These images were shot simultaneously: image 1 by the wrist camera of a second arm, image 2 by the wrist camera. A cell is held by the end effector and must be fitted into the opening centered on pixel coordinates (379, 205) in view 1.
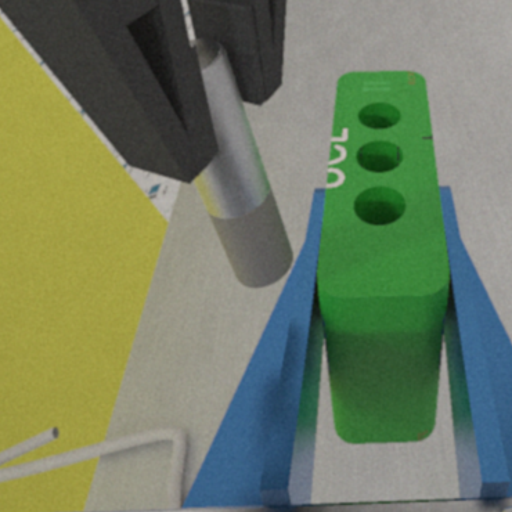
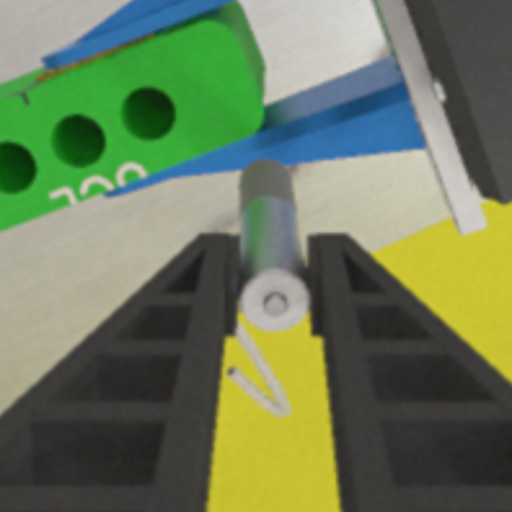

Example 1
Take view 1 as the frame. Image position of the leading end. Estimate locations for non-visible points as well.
[264, 263]
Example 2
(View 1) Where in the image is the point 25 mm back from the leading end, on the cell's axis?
[224, 160]
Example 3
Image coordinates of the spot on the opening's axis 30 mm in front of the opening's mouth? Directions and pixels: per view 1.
[378, 87]
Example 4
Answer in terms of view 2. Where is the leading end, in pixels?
[265, 183]
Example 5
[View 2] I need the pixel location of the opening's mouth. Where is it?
[148, 113]
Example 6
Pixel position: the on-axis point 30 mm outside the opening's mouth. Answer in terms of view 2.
[122, 153]
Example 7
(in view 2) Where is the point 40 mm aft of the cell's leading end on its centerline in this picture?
[274, 288]
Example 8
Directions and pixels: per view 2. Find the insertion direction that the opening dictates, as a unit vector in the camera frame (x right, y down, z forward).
[0.00, -0.22, 0.98]
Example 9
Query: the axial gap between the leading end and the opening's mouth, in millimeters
3 mm
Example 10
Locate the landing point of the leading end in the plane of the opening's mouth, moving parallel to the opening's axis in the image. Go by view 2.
[265, 178]
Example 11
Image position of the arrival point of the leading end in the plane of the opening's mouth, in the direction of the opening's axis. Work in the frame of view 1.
[267, 275]
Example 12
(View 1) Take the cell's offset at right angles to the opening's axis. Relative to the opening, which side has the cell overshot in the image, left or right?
Left
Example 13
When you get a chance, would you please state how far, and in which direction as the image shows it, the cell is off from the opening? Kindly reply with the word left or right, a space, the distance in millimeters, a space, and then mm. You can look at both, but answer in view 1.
left 23 mm
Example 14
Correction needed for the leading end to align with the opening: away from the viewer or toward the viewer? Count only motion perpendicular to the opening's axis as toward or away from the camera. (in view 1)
away
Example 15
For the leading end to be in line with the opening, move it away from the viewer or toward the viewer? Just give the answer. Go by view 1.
away
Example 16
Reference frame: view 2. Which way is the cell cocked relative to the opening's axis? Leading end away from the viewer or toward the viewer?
toward
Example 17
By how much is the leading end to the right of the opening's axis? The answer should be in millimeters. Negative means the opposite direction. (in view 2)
26
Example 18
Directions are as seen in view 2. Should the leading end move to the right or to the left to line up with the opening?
left
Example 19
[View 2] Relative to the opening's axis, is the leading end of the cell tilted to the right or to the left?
left
